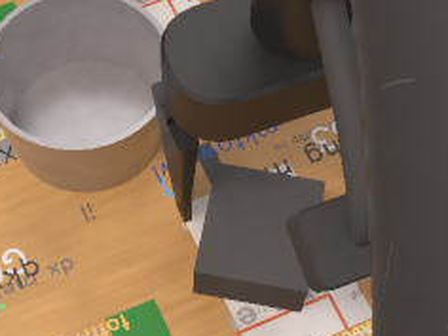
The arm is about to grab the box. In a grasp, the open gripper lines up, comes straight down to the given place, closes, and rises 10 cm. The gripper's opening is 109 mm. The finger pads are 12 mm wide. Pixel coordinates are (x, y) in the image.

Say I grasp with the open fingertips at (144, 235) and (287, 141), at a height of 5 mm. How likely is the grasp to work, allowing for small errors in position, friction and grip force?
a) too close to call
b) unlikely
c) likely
b
